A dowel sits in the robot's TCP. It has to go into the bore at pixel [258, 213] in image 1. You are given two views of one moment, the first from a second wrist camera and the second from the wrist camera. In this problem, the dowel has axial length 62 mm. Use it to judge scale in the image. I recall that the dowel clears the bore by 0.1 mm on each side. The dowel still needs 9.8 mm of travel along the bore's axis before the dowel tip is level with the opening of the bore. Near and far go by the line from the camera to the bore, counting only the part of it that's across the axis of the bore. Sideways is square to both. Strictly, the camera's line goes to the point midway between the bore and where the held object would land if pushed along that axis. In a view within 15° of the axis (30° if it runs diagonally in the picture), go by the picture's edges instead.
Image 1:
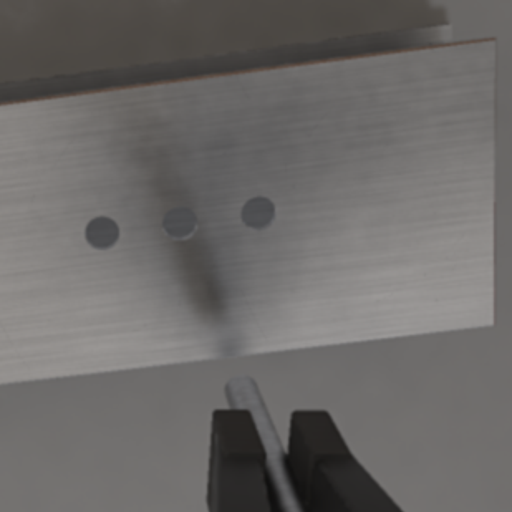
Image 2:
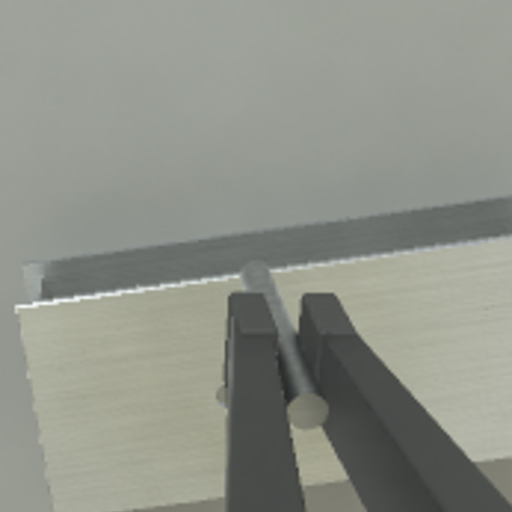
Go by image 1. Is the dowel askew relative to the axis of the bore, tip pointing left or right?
Left

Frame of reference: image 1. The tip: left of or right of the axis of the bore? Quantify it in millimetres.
16.9 mm left

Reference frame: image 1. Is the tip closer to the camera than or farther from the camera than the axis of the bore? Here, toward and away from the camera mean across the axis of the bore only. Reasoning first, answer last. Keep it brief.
Image 1: tip at (241, 390), bore at (258, 213)
Image 2: tip at (255, 275), bore at (230, 395)
Let g be the gap along the axis, d the offset away from image 1's camera, and s the offset to the right in image 1
s ≈ -16.9 mm
In image 1 it looks 31.4 mm out along the axis: 0.29 g + 0.95 d + 0.12 s = 31.4
In image 2 it looks -24.7 mm out along the axis: 0.49 g - 0.87 d + 0.08 s = -24.7
Solving: g = 9.6 mm, d = 32.3 mm
So: Farther

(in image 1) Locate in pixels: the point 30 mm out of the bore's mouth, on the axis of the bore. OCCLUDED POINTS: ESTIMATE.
(281, 255)

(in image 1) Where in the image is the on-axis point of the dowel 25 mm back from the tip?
(260, 440)

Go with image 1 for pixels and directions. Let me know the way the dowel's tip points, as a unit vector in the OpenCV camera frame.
[-0.02, -0.34, 0.94]

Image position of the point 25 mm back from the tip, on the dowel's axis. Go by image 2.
(272, 321)

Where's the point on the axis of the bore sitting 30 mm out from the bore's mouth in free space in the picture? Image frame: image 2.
(250, 459)

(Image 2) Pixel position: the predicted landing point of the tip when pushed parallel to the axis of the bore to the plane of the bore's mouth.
(248, 260)

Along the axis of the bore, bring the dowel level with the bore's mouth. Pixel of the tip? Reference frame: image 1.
(235, 372)

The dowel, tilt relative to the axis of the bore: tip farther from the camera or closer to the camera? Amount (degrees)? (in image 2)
1 degree closer
